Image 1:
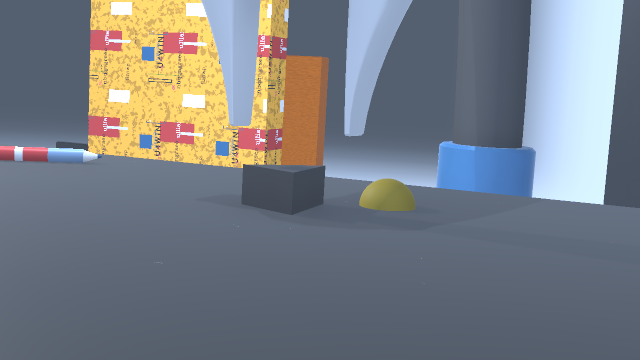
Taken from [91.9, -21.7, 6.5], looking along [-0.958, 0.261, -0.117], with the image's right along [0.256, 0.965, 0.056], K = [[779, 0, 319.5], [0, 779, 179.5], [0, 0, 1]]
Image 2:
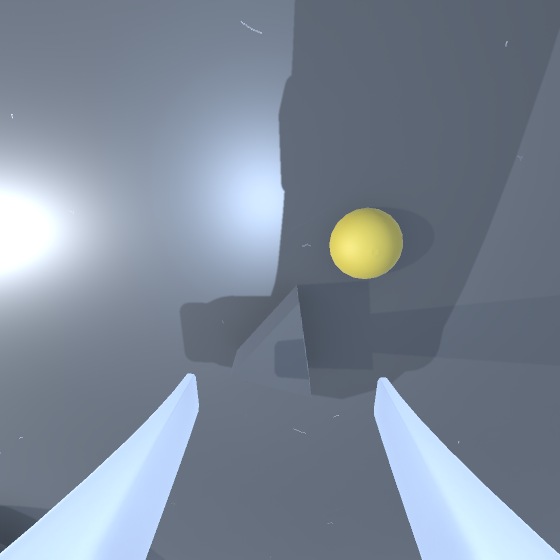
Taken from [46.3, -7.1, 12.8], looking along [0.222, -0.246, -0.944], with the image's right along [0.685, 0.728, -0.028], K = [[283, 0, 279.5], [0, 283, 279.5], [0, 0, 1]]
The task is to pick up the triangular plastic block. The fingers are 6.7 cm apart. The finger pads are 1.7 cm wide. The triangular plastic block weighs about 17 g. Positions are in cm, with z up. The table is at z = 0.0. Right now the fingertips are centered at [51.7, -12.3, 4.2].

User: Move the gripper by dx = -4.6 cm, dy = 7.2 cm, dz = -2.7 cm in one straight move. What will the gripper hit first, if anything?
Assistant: Nothing

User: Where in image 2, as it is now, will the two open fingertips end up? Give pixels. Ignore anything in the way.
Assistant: [253, 157] and [437, 158]
